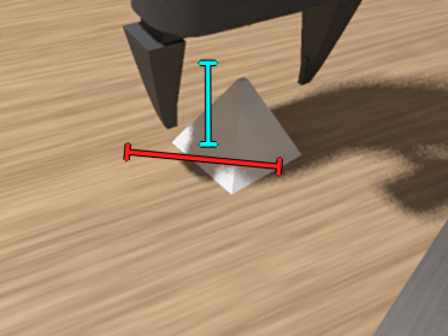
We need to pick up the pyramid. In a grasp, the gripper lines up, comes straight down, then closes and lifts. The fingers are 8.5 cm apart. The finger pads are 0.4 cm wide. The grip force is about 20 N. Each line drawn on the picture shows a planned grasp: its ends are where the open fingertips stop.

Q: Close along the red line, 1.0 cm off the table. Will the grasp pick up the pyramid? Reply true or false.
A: false
